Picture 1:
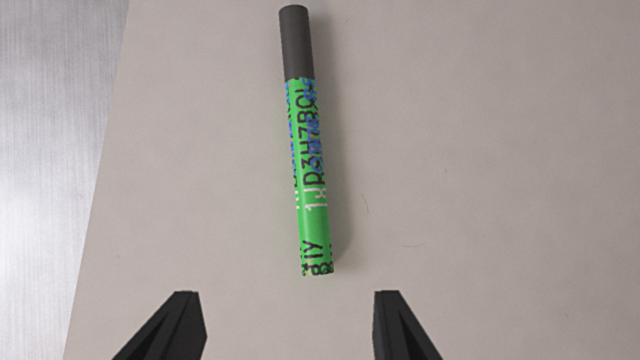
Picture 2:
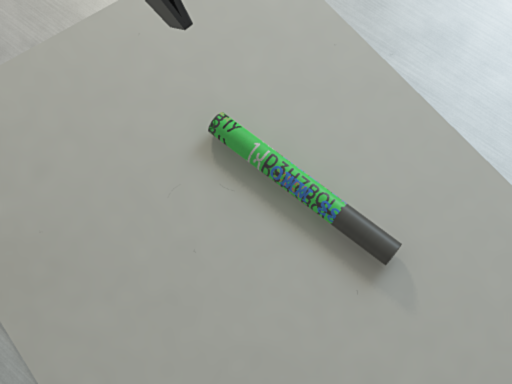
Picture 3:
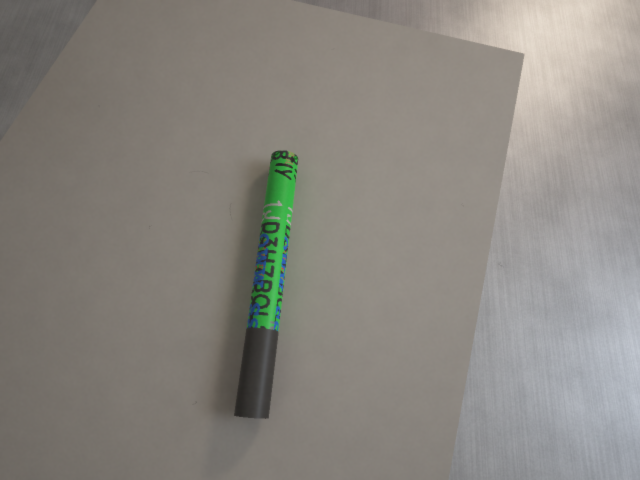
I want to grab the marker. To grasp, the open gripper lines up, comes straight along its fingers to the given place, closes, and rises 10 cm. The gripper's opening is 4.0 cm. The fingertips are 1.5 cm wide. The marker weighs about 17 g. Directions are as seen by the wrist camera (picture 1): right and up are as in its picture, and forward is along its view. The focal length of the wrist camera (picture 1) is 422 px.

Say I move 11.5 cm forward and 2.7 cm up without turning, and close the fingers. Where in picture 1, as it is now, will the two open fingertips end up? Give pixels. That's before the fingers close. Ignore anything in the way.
(265, 189) and (343, 188)

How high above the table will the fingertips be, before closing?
1.1 cm

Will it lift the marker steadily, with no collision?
Yes.
